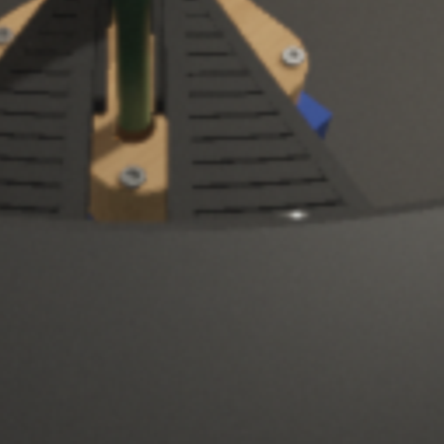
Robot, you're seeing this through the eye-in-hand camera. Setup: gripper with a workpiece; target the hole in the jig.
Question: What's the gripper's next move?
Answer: It's lined up and straight, so slide it straight in.
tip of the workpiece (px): [133, 118]
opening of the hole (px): [133, 125]
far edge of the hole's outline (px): [132, 108]
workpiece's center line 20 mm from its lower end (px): [132, 61]
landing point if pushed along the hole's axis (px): [133, 123]
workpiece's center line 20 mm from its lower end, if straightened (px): [132, 61]
